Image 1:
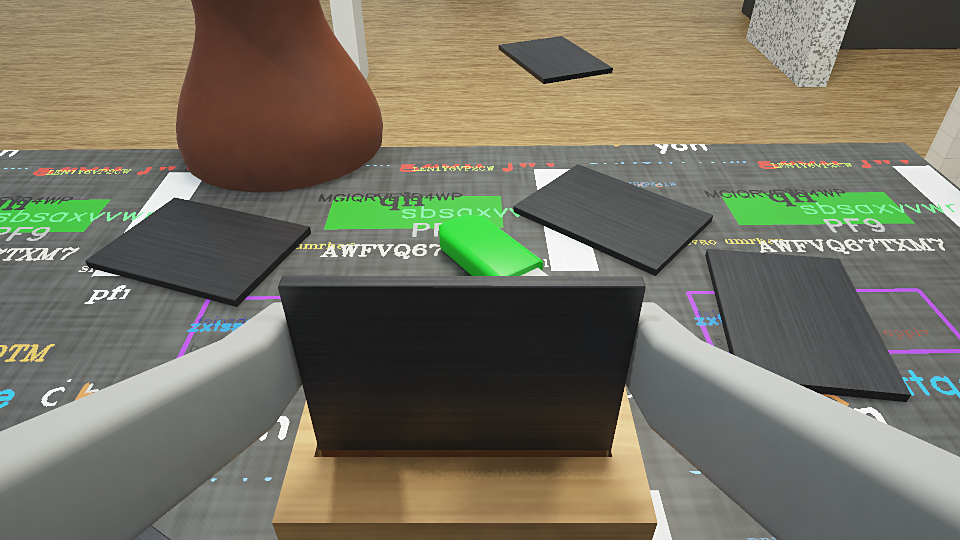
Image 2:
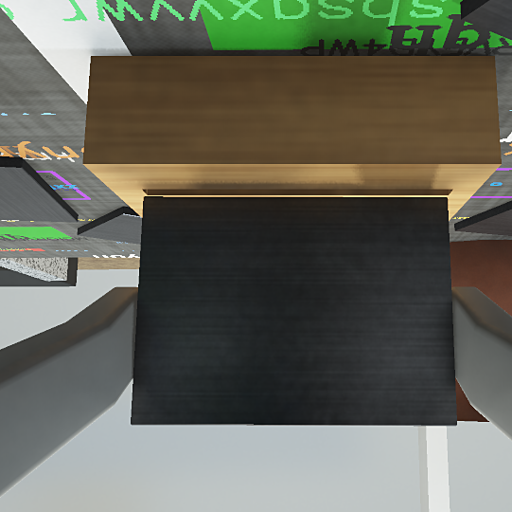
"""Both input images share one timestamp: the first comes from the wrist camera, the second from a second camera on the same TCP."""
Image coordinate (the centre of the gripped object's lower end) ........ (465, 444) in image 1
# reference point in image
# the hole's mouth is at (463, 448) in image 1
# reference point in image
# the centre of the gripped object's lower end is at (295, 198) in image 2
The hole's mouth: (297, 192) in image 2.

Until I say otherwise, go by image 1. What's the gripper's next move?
It's lined up and straight, so push it straight in.
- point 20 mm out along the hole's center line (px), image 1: (461, 386)
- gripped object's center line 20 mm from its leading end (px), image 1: (463, 382)
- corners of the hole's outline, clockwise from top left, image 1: (318, 439), (608, 439), (612, 456), (314, 456)
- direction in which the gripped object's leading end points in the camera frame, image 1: [0.00, 0.79, 0.61]
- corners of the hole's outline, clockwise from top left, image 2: (141, 189), (453, 189), (448, 195), (147, 195)
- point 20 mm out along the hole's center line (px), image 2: (297, 286)
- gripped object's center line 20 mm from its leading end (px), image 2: (295, 292)
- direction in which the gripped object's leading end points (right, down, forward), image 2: [0.00, -0.98, 0.19]
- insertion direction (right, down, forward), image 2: [0.00, -0.98, 0.19]
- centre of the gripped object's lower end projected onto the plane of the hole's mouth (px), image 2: (295, 192)
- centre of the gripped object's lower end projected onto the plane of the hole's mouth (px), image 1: (465, 448)

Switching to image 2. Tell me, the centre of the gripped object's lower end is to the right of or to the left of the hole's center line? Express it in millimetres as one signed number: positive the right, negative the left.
-0.4
